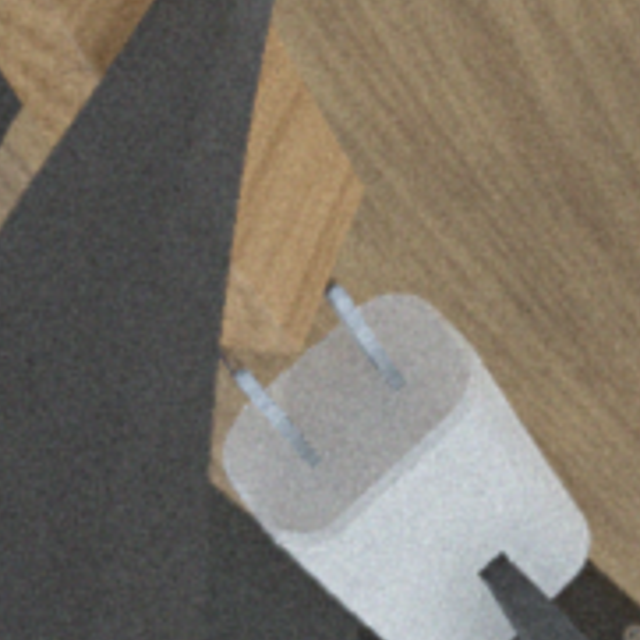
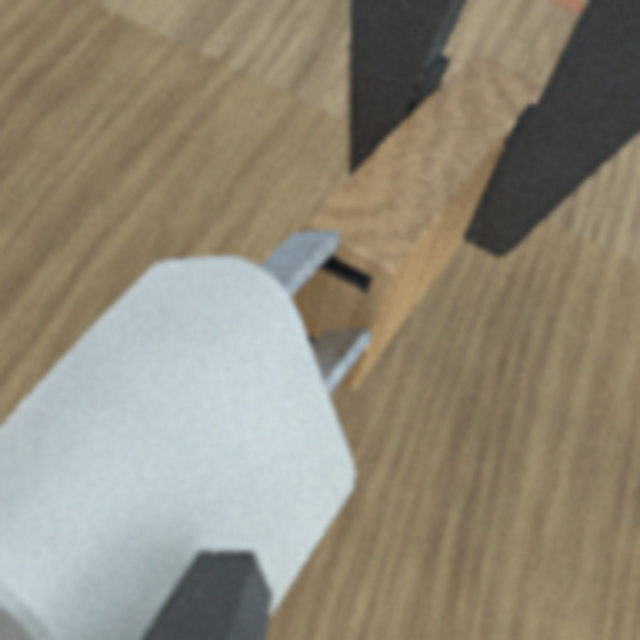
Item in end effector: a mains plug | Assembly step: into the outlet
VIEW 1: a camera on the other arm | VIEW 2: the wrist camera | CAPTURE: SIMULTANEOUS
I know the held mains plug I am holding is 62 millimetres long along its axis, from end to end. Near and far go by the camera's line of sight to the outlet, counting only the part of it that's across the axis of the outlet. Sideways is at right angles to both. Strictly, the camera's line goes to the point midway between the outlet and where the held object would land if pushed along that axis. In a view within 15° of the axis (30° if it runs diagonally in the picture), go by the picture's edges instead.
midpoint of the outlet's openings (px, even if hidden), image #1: (285, 264)
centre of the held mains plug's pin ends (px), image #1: (272, 313)
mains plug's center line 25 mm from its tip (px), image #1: (369, 439)
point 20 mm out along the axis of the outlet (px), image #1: (366, 374)
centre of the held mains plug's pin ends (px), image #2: (333, 285)
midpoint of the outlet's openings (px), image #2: (329, 311)
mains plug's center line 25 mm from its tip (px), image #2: (216, 423)
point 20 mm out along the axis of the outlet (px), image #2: (247, 420)
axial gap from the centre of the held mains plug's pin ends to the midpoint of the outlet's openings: 1.2 mm
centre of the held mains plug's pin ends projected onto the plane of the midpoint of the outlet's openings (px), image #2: (338, 279)
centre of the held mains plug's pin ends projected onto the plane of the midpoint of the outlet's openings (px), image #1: (266, 306)

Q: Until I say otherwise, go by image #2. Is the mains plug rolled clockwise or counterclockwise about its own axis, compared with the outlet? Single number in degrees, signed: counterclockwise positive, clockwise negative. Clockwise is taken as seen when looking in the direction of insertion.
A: 35

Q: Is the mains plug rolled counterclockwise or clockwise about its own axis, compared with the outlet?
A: counterclockwise

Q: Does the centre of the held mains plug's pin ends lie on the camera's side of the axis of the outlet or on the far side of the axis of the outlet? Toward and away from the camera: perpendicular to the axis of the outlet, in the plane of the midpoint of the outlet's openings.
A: camera's side

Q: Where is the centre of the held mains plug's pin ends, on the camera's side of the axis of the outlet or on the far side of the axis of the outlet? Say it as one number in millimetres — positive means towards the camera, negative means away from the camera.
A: 4.7

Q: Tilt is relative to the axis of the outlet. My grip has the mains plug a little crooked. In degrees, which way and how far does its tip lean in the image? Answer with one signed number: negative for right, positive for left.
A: -2°

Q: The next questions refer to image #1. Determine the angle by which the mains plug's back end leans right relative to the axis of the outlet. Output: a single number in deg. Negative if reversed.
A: -1
